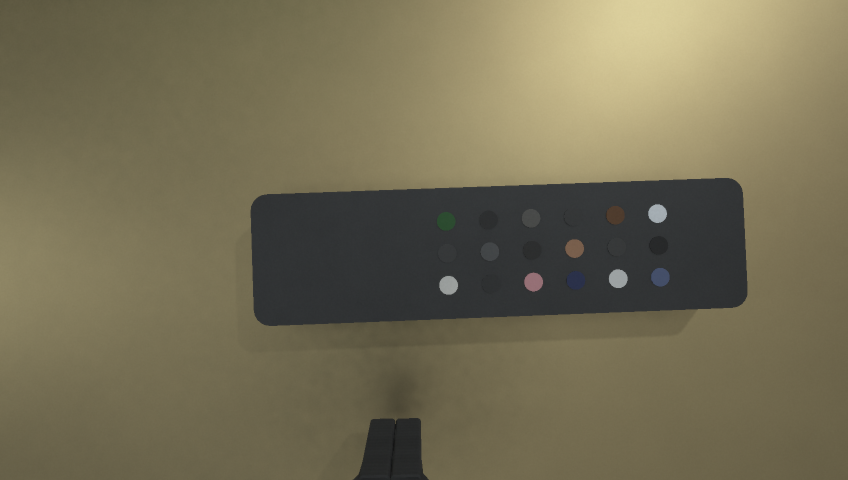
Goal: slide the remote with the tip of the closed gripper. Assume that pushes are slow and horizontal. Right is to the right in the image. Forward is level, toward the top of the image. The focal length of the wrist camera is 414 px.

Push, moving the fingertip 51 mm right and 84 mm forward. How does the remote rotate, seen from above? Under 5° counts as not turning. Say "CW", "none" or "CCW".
none
